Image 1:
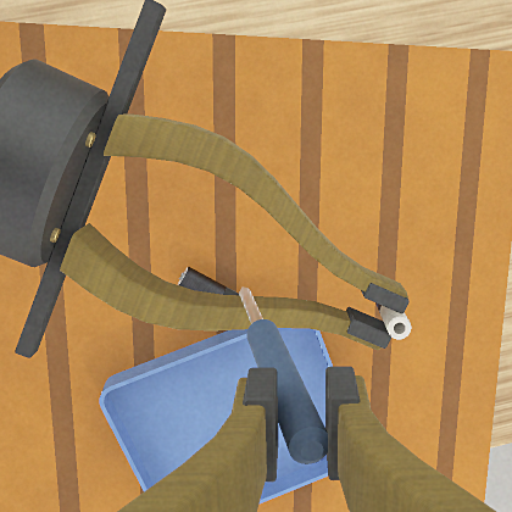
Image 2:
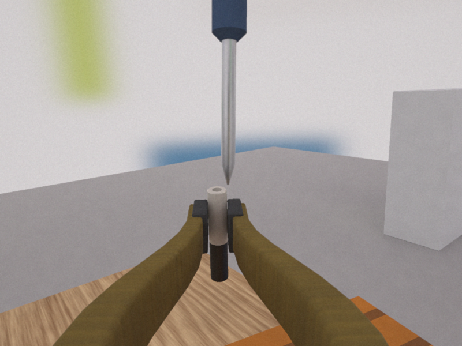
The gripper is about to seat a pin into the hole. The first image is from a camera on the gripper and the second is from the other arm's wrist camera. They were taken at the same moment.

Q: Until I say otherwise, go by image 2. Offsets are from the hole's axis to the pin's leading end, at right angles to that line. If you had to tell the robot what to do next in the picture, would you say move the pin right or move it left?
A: I'd say move it left.
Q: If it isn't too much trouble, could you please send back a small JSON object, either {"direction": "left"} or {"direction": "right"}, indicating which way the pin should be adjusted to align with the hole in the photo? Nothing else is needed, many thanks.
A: {"direction": "left"}
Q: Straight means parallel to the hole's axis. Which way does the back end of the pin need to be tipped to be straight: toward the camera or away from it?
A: The back end needs to be tipped toward the camera.
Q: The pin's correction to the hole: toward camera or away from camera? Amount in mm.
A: Away from camera, 57.6 mm.
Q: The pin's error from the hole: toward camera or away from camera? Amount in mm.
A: Toward camera, 57.6 mm.
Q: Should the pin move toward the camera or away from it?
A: away
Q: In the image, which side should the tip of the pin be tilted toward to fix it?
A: Right
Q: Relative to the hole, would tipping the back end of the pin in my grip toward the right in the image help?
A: No
